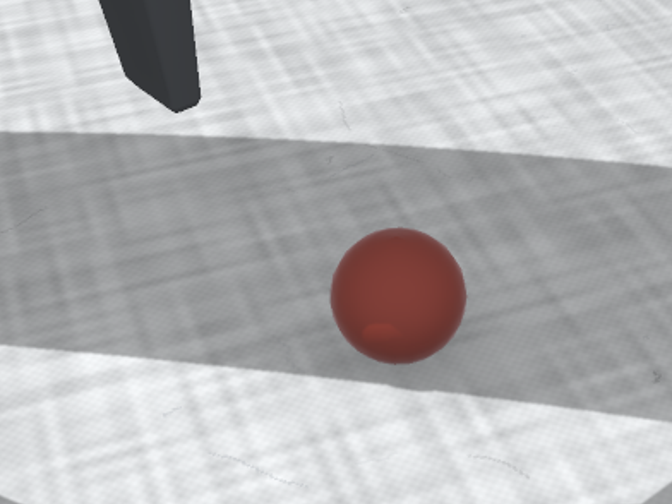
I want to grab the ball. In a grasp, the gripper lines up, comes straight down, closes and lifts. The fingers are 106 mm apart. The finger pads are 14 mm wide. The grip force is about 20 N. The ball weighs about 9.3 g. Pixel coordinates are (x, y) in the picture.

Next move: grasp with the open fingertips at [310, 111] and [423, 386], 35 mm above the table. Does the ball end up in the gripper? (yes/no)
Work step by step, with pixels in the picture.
Way in: clear.
Between the pads: nothing. They close 4 mm short of it.
Answer: no
